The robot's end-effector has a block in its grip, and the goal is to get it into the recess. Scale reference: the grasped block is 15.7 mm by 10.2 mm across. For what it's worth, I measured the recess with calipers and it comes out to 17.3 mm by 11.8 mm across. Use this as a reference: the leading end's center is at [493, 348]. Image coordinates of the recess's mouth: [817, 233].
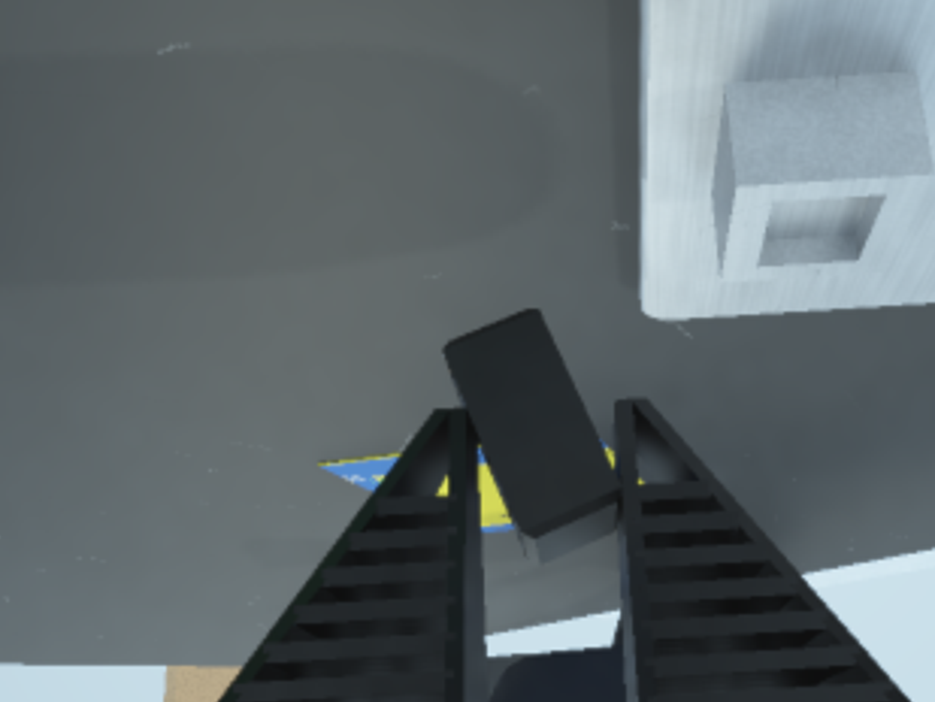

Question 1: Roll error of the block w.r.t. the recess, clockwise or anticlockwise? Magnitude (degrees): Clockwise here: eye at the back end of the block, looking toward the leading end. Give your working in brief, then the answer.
Across its leading end, its midline runs from [455, 364] to [530, 333]
Matched to the recess, that would run from [456, 364] to [530, 332]
So it's rolled about 2° clockwise
Answer: clockwise, 2°
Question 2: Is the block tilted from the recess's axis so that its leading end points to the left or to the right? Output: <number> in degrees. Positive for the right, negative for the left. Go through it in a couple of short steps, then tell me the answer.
Leading end at [493, 348]
20 mm back along its center line: [571, 523]
If it were straight, that would be at [498, 542]
The difference has a component of 73.2 px to the right
At about 10.2 px/mm, that's 73.2 / 10.2 = 7.2 mm
Its back end leans asin(7.2 / 20) = 21° that way, so its leading end points to the left
Answer: -21
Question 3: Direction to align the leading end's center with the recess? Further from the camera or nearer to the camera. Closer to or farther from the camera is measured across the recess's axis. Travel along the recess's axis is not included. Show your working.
Leading end at [493, 348], recess at [817, 233]
Gap along the axis ≈ 12.0 mm
Pushed straight in, it lands at [490, 242]
Its miss has a component of 17.8 px nearer to the camera
Scale that way ≈ 3.78 px/mm
Offset = 17.8 / 3.78 = 4.7 mm
Answer: further
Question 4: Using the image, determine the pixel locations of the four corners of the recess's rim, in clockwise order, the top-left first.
[772, 201], [887, 194], [858, 260], [756, 267]
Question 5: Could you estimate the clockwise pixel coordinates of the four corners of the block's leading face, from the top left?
[448, 340], [527, 308], [533, 355], [462, 385]
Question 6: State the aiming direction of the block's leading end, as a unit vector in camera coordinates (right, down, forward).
[-0.42, -0.85, 0.32]
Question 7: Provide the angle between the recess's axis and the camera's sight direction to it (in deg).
67°
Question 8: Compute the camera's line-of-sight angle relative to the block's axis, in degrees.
70°
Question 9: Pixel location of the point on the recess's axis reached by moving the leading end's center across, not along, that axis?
[831, 336]
